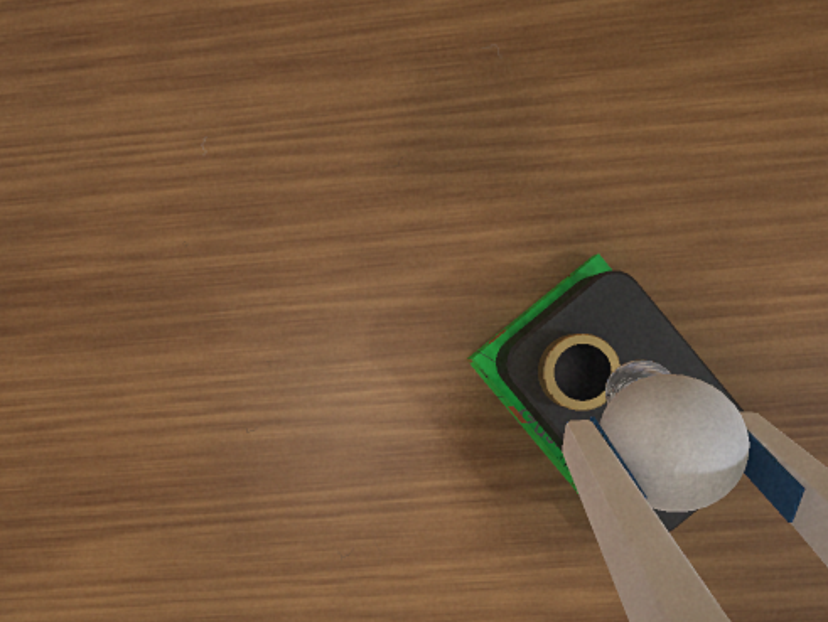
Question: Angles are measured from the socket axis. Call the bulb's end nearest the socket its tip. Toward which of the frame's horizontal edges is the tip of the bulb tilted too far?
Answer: Toward the top edge
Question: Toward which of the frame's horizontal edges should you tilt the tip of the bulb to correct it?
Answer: Toward the bottom edge
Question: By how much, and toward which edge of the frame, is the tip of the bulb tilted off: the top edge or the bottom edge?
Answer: 15° toward the top edge
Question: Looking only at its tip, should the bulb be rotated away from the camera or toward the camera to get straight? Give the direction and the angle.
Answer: Toward the camera, 11°
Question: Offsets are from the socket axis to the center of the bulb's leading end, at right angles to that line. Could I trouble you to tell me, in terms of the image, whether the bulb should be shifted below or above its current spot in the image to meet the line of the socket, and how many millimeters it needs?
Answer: Above, 3.0 mm
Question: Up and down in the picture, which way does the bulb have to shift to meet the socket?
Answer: Up
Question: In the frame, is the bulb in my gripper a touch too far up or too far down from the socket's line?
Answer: down
